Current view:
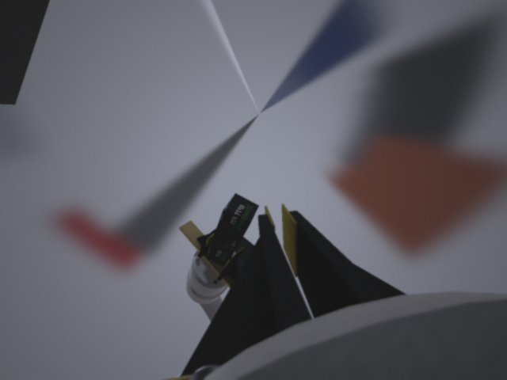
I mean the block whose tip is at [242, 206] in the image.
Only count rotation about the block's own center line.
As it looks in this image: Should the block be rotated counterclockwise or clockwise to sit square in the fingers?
clockwise
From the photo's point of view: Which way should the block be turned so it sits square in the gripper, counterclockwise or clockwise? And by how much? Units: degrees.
19 degrees clockwise
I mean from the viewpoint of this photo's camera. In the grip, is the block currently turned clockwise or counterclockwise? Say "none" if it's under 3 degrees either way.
counterclockwise
